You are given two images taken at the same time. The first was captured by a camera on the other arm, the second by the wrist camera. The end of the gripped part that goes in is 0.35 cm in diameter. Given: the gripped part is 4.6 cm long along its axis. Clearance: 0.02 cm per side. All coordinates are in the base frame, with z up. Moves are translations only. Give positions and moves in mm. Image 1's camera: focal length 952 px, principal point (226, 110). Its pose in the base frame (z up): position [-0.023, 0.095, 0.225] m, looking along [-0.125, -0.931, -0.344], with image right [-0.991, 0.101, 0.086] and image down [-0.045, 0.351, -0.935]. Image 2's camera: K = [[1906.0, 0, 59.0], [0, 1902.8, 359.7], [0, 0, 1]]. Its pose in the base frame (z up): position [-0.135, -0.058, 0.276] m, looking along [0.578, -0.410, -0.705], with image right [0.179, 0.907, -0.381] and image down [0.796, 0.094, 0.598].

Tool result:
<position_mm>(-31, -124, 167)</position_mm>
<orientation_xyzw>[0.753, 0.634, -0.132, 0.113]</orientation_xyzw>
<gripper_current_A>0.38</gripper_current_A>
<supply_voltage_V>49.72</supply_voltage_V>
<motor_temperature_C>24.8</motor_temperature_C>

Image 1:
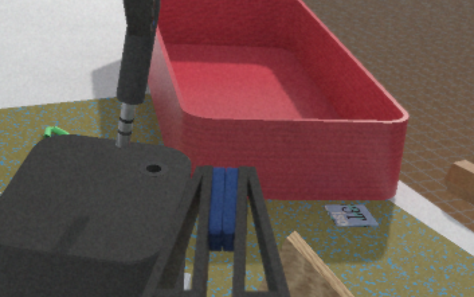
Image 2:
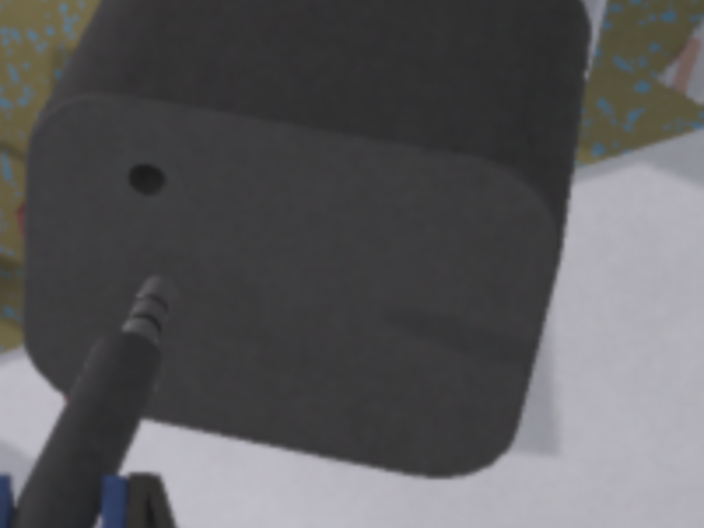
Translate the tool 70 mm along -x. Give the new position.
(-101, -124, 167)

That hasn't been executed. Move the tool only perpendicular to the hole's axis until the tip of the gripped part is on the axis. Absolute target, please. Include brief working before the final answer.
Now at (-31, -124, 167)
Move by (-8, -2, 0)
x: -31 - 8 = -39
y: -124 - 2 = -126
z: 167 + 0 = 167
So: (-39, -126, 167)
